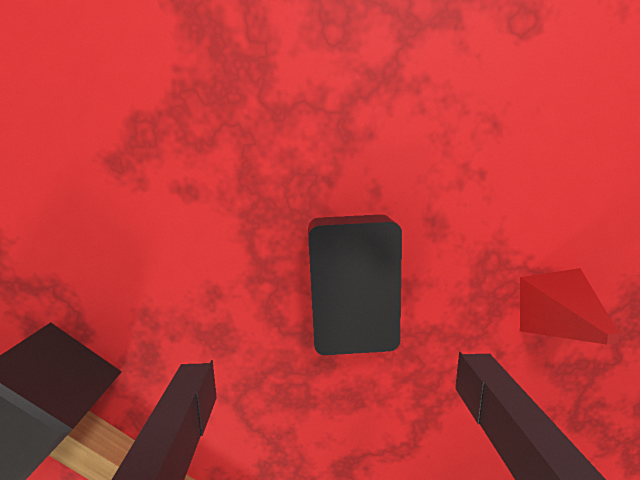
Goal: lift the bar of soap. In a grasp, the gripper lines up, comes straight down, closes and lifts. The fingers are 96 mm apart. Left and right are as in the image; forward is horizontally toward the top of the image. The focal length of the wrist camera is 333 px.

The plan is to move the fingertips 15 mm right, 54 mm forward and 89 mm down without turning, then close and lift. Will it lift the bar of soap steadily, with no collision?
No

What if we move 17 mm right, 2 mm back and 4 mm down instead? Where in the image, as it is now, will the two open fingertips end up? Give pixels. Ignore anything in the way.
(259, 375) and (492, 367)

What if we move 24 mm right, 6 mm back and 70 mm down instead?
(286, 311) and (444, 306)
